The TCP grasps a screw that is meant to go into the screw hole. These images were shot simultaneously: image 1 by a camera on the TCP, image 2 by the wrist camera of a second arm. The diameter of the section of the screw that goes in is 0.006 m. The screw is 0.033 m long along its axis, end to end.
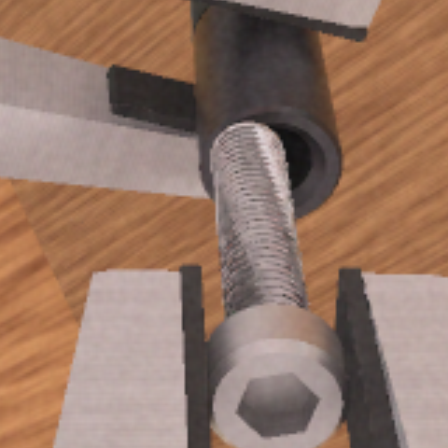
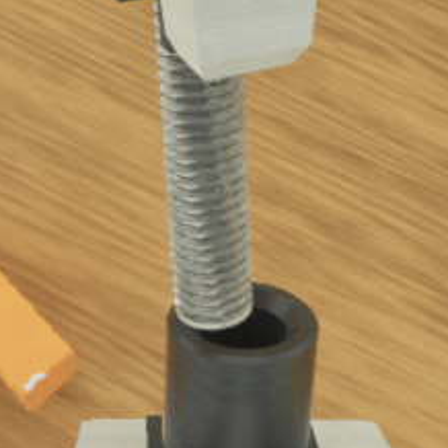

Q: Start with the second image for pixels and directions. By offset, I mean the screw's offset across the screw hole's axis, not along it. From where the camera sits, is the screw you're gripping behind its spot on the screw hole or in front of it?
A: In front
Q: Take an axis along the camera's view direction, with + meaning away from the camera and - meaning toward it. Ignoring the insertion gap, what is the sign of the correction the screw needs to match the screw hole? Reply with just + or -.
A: +
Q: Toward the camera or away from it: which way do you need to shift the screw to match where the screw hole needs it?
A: Away
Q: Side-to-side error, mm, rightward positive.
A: -2.3 mm
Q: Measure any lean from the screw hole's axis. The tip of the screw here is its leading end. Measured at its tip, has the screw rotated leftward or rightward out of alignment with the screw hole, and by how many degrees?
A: Rightward, 5°
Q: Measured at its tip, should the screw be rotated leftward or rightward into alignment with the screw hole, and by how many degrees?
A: Leftward, 5°
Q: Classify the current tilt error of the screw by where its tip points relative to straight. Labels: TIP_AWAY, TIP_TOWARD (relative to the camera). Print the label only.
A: TIP_AWAY
